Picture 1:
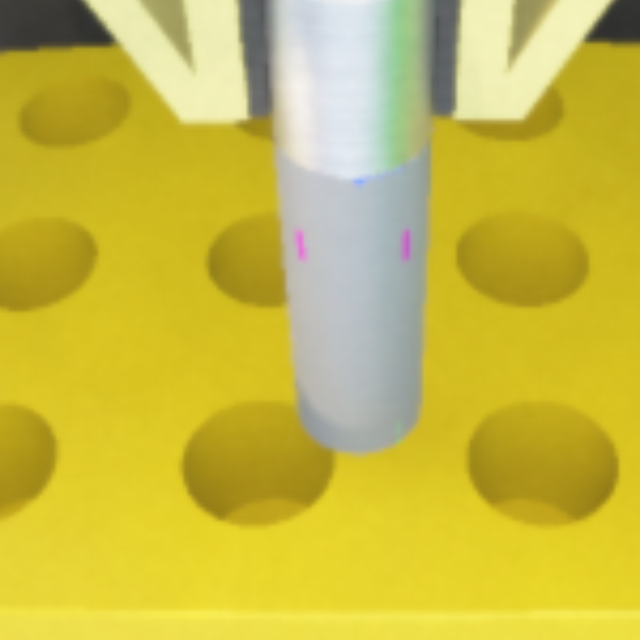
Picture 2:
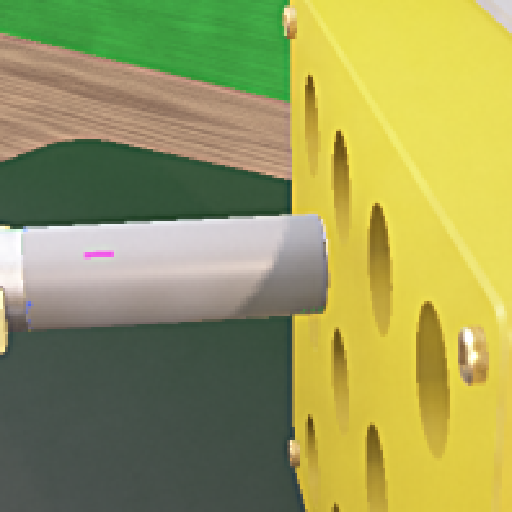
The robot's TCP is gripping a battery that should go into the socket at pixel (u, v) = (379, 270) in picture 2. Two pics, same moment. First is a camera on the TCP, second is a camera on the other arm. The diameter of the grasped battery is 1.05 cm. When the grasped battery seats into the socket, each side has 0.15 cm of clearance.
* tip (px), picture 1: [359, 406]
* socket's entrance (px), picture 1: [258, 461]
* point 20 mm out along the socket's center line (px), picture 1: [235, 305]
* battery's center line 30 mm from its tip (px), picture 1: [352, 129]
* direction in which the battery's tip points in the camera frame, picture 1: [0.00, 0.57, 0.82]
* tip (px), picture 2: [322, 263]
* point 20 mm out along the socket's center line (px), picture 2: [176, 281]
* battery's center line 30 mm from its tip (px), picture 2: [30, 279]
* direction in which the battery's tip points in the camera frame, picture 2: [0.99, -0.06, 0.13]
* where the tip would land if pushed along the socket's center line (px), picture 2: [364, 261]
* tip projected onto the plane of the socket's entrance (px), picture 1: [360, 436]
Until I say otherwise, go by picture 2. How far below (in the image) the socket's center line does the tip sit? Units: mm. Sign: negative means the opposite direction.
-1.0
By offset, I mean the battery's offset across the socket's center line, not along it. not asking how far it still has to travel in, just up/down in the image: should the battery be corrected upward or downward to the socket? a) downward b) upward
a
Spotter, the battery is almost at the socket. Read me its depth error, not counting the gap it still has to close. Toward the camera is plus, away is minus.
-9.1 mm
